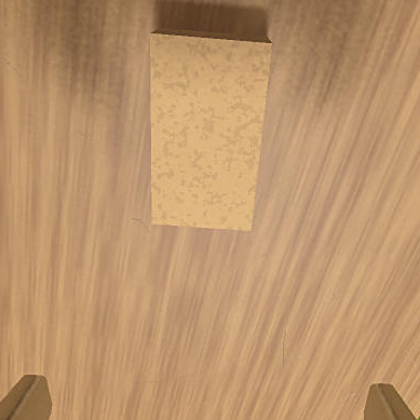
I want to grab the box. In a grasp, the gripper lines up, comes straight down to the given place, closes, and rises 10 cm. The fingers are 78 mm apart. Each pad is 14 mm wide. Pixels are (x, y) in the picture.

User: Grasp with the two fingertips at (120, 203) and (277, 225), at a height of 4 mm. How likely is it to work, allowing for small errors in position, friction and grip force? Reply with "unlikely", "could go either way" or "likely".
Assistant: could go either way
